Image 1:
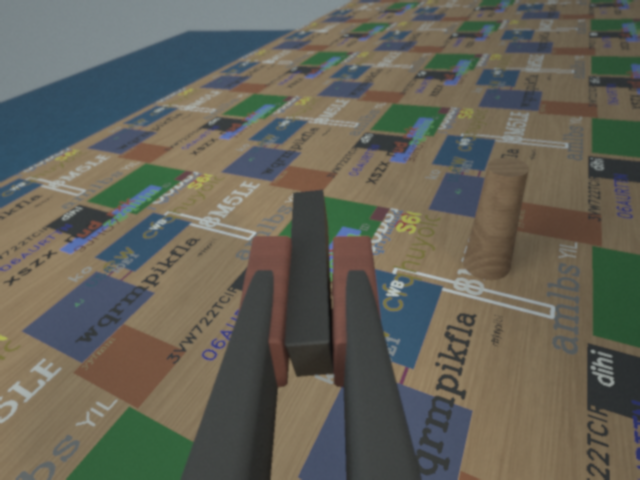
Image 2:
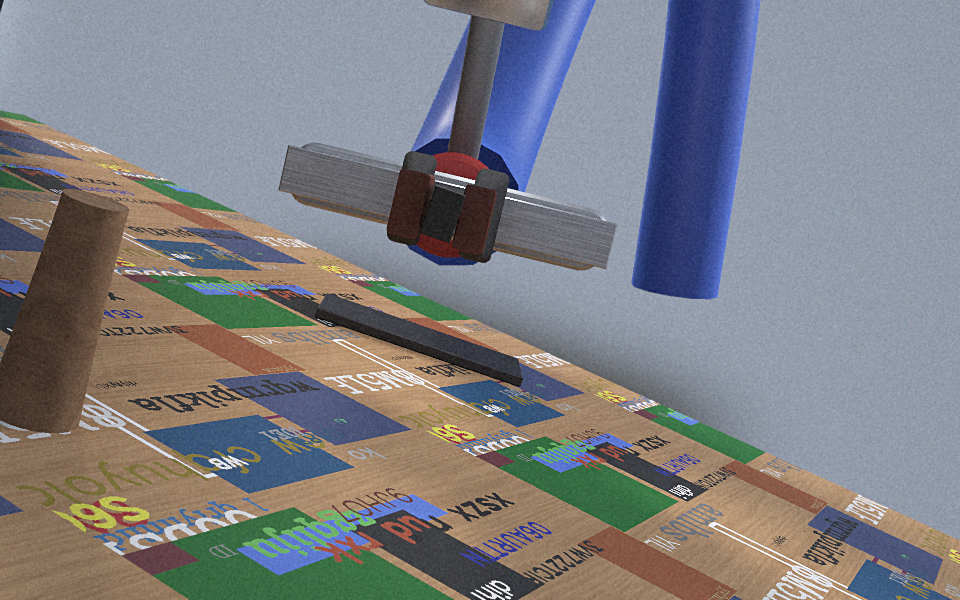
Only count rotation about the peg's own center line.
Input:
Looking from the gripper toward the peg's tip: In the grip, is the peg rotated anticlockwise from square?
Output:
Yes
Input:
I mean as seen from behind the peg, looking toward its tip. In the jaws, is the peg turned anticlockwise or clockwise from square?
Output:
Anticlockwise
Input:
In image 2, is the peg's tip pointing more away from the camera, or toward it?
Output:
Toward
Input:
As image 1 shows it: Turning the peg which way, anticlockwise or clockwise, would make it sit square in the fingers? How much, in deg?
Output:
Clockwise, 6°
